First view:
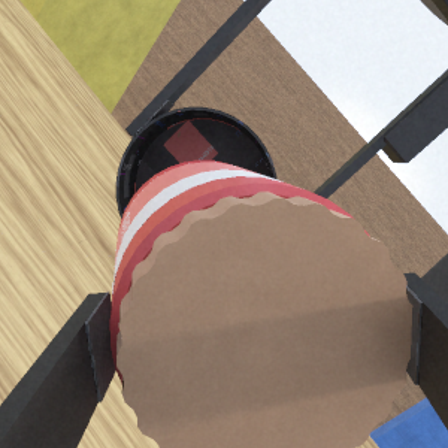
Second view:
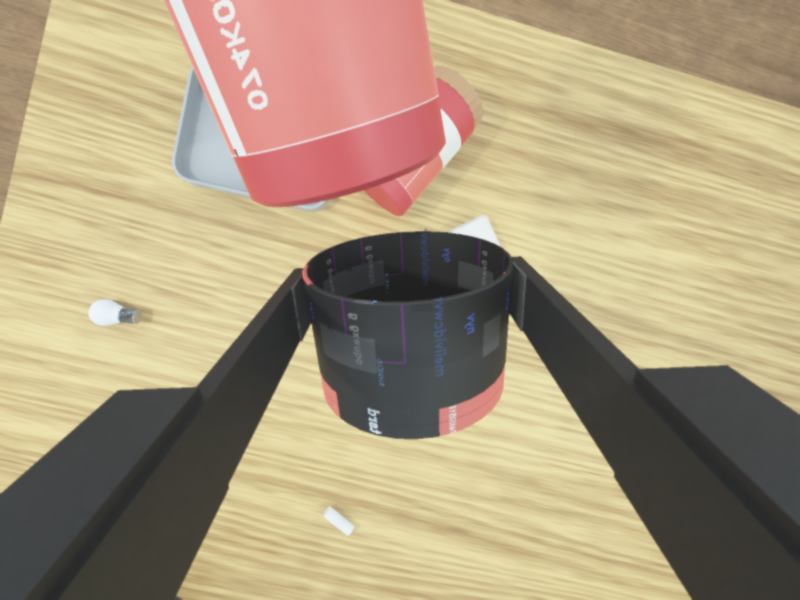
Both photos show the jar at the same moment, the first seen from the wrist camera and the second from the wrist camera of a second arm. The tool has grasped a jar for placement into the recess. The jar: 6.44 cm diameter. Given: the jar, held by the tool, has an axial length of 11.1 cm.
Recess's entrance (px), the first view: [196, 193]
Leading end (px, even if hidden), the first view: [203, 248]
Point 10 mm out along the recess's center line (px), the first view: [194, 194]
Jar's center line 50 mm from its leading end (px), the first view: [223, 280]
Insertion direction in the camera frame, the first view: [0.03, -0.26, 0.96]
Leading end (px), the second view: [349, 171]
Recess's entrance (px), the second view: [406, 258]
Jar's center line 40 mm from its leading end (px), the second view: [305, 26]
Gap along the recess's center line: 27.3 mm
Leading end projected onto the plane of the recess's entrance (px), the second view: [357, 252]
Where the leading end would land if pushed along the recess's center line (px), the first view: [207, 240]

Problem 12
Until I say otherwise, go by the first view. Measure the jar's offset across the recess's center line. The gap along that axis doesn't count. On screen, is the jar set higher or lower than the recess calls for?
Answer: lower

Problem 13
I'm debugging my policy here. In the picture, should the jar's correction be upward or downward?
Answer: Upward

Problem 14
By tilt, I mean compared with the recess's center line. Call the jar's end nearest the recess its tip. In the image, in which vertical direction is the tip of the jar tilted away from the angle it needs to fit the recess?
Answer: Up

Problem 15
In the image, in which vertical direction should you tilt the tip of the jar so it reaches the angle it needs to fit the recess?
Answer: Down

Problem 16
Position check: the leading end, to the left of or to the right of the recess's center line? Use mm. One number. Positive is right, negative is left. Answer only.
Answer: 4.4

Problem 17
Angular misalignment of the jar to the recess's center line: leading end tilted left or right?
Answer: Left
